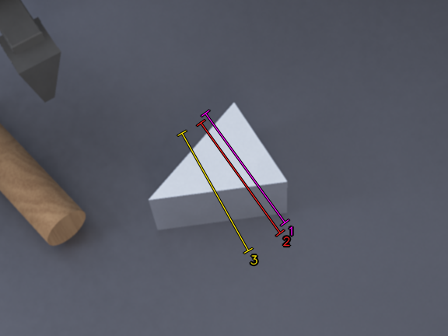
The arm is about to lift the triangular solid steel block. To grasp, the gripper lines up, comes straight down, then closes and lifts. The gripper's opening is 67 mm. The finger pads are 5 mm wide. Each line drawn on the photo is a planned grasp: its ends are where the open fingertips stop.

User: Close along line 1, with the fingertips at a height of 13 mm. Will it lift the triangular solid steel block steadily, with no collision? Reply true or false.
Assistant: true
